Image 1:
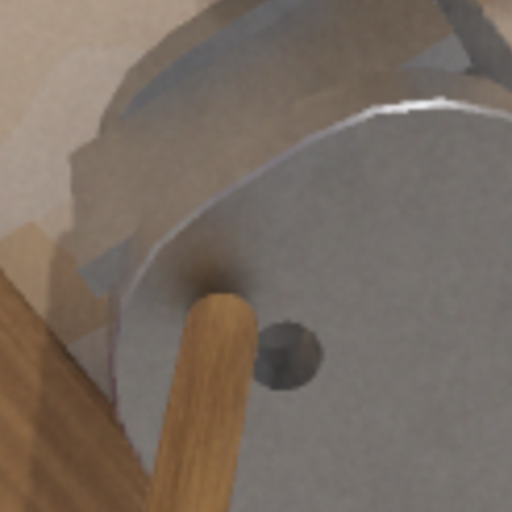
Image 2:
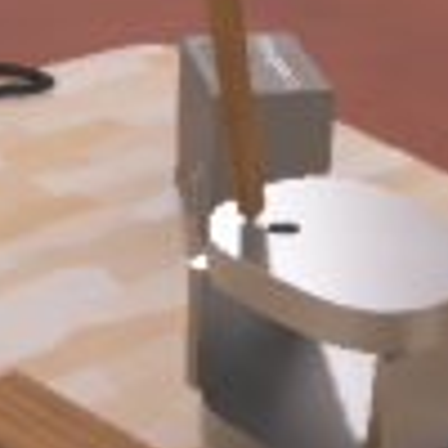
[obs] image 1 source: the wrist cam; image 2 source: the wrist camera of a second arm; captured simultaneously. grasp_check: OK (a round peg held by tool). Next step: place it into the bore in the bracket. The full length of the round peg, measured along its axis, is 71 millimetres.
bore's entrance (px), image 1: (284, 356)
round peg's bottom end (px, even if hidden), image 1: (225, 311)
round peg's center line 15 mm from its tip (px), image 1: (203, 421)
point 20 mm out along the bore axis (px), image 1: (316, 483)
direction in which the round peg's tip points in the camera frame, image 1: [0.14, -0.57, 0.81]
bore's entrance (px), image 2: (283, 228)
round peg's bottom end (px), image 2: (252, 216)
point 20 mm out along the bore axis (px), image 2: (290, 123)
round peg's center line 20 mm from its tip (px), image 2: (239, 121)
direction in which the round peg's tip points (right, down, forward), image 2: [0.17, 0.79, 0.59]
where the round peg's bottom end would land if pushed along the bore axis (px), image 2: (251, 219)
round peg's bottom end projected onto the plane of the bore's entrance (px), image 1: (224, 308)
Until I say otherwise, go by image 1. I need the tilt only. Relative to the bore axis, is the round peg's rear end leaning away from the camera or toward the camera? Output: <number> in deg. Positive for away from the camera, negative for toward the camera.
4
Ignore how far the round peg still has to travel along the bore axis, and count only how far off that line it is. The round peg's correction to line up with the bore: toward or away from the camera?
Away
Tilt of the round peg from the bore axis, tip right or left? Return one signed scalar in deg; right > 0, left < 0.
12
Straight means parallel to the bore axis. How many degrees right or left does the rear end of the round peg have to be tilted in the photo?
12° right.
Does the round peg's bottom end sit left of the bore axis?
yes
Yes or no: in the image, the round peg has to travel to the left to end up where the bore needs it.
No
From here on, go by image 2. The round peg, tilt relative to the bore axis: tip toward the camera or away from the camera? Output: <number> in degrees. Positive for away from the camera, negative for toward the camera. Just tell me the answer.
9
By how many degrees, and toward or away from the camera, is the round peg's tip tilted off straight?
9 degrees, away from the camera.
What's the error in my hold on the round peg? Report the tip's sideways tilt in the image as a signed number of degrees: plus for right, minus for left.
8°
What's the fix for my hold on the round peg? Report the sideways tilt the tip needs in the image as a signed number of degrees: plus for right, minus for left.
-8°
